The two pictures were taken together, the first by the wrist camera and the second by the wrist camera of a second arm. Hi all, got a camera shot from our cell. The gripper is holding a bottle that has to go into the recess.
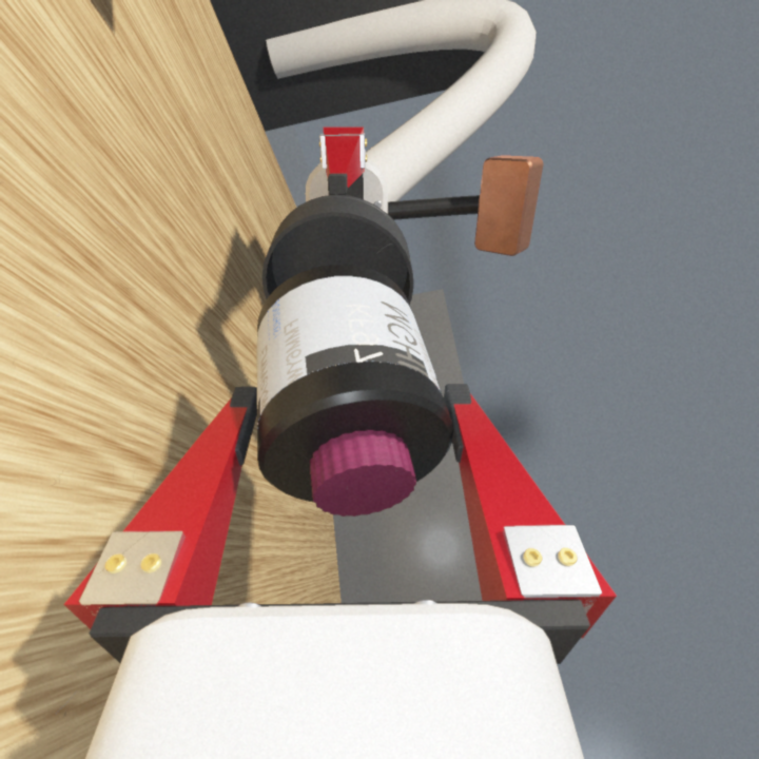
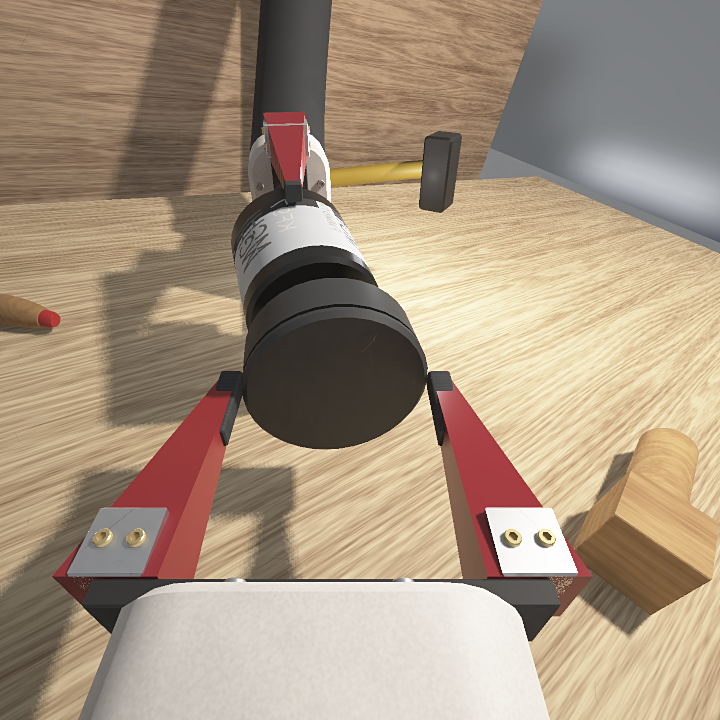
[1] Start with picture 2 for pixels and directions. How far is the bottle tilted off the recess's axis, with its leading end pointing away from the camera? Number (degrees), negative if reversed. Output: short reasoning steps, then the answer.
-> Leading end at [316, 317]
50 mm back along its center line: [295, 257]
If it were straight, that would be at [308, 268]
The difference has a component of 14.4 px toward the camera
At about 1.66 px/mm, that's 14.4 / 1.66 = 8.7 mm
Its tail end leans asin(8.7 / 50) = 10° that way, so its leading end points away from the camera
Answer: +10

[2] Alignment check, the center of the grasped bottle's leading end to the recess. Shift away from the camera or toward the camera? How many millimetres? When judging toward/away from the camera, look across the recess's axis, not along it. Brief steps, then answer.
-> Picture 2: leading end at [316, 317], recess at [331, 353]
Picture 1: leading end at [335, 327], recess at [338, 287]
Let g be the gap along the axis, d the offset away from picture 2's camera, and s the offset to the right in picture 2
s ≈ -3.5 mm
In picture 2 it looks 18.0 mm out along the axis: 0.63 g - 0.78 d - 0.01 s = 18.0
In picture 1 it looks 0.5 mm across the axis (right is positive): -1.0 d - 0.05 s = 0.5
Solving: g = 28.1 mm, d = -0.3 mm
Answer: Away, 0.3 mm

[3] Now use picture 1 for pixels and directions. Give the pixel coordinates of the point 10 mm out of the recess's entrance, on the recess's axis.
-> [337, 298]

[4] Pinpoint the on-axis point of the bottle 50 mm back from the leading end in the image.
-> [352, 421]

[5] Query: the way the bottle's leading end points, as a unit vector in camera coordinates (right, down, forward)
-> [-0.17, -0.74, 0.65]

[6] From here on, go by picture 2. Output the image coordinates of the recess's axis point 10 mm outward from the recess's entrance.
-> [328, 339]

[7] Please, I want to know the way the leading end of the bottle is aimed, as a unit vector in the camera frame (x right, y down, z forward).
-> [0.29, 0.72, -0.63]

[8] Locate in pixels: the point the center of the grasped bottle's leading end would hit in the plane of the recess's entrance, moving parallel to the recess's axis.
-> [322, 353]

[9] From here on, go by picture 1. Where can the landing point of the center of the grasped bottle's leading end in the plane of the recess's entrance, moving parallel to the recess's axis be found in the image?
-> [338, 294]

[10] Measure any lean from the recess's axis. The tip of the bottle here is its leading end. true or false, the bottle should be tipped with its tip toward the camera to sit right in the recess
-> false

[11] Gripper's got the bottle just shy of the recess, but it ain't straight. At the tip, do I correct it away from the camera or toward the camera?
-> Away
